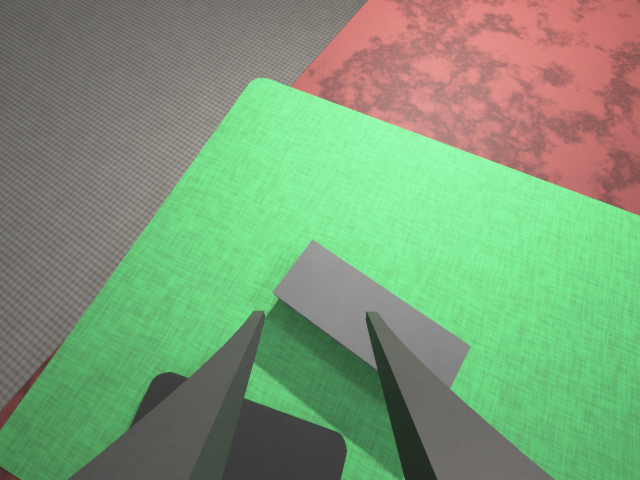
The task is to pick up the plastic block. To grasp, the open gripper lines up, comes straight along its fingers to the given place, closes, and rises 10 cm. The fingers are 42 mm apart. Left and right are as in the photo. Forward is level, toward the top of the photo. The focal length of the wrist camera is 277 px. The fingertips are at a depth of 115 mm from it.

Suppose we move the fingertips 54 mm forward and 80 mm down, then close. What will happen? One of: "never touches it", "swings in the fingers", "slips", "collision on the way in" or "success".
never touches it

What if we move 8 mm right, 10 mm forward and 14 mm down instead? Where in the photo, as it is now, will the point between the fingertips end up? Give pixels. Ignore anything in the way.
(332, 295)

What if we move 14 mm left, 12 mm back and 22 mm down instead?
(286, 344)

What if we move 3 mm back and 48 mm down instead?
(315, 326)

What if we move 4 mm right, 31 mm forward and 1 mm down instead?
(324, 244)
